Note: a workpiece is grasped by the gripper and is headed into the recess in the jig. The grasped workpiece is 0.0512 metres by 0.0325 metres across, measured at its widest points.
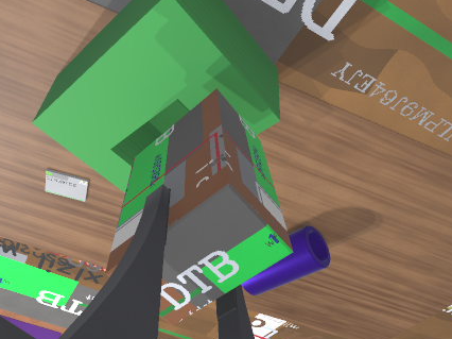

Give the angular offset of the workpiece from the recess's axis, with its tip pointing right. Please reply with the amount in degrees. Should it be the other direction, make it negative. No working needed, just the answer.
-3
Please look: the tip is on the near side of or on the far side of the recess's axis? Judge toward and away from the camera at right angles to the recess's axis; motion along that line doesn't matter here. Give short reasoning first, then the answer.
Tip at (196, 148), recess at (164, 145)
Gap along the axis ≈ 24.6 mm
Pushed straight in, it lands at (200, 117)
Its miss has a component of 34.7 px to the near side
Scale that way ≈ 1.5 px/mm
Offset = 34.7 / 1.5 = 23.1 mm
Final answer: Near side
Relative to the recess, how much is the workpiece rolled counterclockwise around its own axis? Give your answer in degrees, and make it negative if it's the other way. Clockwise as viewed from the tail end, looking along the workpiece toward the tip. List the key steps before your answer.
Across its tip, its midline runs from (158, 179) to (238, 115)
Matched to the recess, that would run from (158, 179) to (237, 115)
So it's rolled about 1° clockwise
Final answer: -1
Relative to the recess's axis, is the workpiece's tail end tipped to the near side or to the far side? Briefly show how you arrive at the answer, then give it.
Tip at (196, 148)
50 mm back along its center line: (197, 204)
If it were straight, that would be at (184, 229)
The difference has a component of 23.1 px to the near side
At about 1.66 px/mm, that's 23.1 / 1.66 = 13.9 mm
Its tail end leans asin(13.9 / 50) = 16° that way, so its tip points to the far side
Final answer: Near side
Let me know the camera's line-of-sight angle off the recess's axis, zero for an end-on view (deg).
41°
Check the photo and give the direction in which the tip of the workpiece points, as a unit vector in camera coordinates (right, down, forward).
[0.01, -0.57, 0.82]
